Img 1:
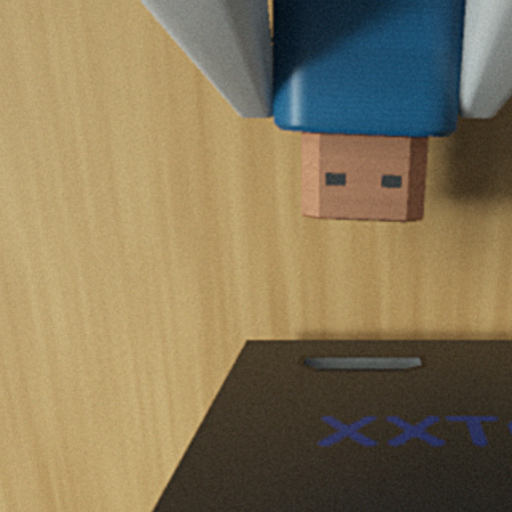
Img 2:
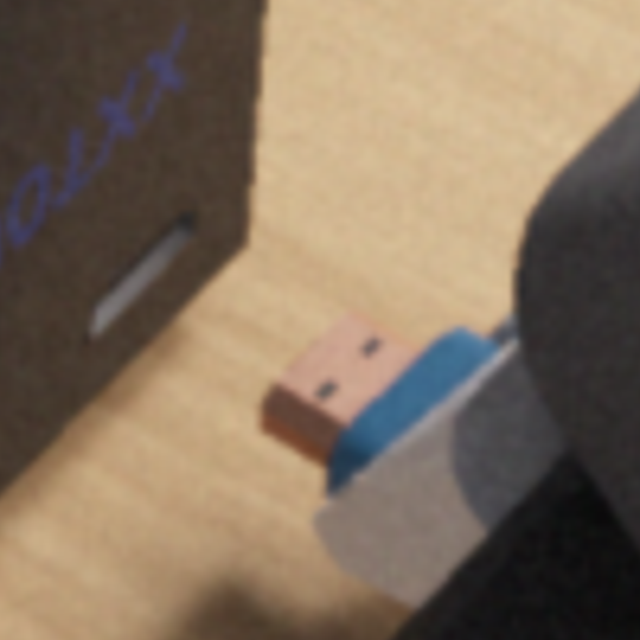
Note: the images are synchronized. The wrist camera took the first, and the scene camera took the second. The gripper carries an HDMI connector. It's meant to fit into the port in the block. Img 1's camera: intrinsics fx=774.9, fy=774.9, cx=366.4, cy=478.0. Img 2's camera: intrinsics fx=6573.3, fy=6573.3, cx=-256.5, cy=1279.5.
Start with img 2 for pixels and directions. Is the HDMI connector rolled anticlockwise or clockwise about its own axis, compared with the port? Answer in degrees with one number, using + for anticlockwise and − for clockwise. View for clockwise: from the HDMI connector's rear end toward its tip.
0
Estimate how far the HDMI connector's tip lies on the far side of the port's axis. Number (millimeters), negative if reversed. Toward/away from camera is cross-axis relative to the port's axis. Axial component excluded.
0.0
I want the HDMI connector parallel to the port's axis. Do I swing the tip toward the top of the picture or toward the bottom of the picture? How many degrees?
Down, 1°
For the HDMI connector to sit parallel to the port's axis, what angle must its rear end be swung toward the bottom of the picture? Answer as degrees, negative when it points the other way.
-1
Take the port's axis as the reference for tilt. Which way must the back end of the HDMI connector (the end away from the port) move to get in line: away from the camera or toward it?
Away from the camera
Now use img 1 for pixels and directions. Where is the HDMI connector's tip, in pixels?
(362, 218)
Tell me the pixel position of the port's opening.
(362, 363)
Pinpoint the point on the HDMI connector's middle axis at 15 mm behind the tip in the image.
(367, 71)
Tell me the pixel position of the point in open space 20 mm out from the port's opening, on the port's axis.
(361, 192)
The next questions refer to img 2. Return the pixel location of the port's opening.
(145, 266)
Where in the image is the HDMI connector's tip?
(307, 362)
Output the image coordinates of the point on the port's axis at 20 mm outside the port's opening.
(334, 377)
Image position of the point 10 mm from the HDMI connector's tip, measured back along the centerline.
(401, 419)
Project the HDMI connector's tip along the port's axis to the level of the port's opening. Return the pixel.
(145, 266)
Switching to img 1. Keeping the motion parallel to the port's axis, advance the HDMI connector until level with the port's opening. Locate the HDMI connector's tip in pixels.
(362, 363)
